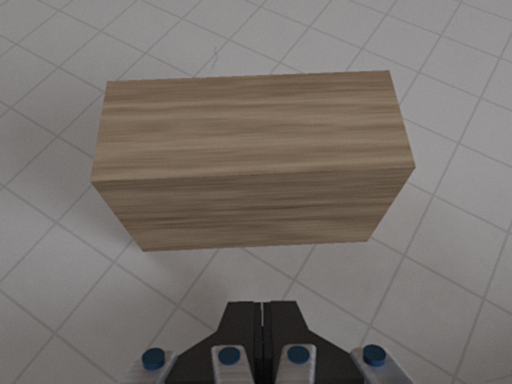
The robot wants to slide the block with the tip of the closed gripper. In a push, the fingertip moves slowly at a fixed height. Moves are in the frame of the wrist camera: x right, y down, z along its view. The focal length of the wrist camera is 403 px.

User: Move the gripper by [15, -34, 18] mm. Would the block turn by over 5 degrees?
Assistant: Yes.
